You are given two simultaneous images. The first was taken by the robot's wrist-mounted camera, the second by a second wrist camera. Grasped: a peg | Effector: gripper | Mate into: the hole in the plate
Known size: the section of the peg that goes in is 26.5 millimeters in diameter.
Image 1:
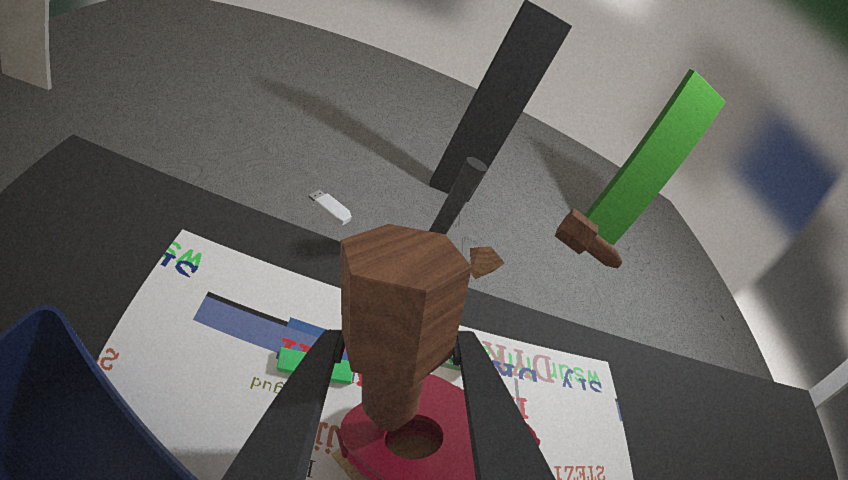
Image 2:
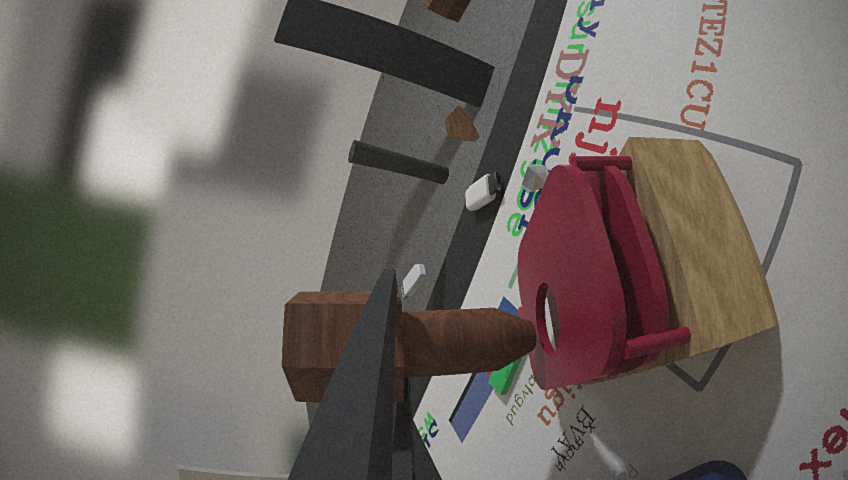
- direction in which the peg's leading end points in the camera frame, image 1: [-0.11, 0.89, 0.44]
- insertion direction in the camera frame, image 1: [-0.01, 0.94, 0.35]
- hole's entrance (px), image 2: (546, 319)

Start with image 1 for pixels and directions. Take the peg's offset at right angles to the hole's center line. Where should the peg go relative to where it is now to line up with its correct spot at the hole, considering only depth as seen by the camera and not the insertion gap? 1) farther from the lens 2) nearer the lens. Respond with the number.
2

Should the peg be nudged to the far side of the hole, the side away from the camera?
No

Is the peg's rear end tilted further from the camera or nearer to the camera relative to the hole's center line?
nearer

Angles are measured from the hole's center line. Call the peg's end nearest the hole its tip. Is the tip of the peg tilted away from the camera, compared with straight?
Yes
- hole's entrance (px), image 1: (413, 435)
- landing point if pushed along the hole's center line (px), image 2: (539, 334)
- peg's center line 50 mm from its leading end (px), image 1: (394, 352)
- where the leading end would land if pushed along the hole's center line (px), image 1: (389, 425)
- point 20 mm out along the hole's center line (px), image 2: (497, 325)
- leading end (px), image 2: (530, 335)
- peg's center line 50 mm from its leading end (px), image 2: (411, 344)
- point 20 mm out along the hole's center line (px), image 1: (413, 409)
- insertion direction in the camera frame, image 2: [1.00, -0.07, -0.01]
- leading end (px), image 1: (388, 420)

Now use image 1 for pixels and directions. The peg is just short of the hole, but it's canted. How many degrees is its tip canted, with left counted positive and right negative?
+6°

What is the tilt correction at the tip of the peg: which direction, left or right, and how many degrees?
Right, 6°

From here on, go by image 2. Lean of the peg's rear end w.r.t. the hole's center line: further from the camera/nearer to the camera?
nearer

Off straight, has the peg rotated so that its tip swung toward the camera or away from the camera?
Away from the camera

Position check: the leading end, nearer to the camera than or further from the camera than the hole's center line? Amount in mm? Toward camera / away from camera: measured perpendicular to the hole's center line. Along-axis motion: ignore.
further, 12.6 mm

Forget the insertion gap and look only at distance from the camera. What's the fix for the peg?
Move it toward the camera.
